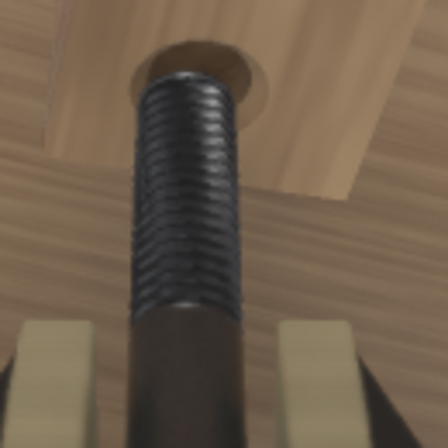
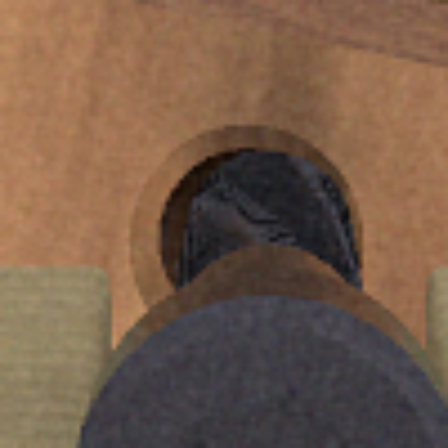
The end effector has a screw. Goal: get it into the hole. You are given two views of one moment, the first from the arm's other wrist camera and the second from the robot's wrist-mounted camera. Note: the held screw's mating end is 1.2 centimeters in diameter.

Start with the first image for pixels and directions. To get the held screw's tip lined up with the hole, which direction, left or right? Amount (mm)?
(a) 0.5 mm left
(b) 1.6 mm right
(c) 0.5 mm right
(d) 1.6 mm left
b
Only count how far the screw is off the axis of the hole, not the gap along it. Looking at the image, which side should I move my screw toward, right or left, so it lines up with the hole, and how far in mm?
Right, 1.6 mm
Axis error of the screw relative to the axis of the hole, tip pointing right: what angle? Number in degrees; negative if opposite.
0
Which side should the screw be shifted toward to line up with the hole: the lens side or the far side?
the lens side
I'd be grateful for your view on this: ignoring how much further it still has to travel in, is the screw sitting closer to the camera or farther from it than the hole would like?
farther
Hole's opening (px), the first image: (199, 91)
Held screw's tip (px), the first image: (186, 104)
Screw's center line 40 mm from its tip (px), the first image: (186, 399)
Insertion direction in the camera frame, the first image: [0.00, -0.58, 0.81]
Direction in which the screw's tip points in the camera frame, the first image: [0.00, -0.59, 0.81]
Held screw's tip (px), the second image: (268, 233)
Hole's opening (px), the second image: (246, 244)
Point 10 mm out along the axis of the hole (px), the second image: (245, 275)
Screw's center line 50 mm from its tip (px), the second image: (268, 426)
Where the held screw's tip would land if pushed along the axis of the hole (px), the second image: (268, 230)
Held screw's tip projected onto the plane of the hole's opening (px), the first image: (186, 97)
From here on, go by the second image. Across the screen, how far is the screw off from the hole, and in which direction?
1.6 mm to the right
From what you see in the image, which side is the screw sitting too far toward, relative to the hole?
The right
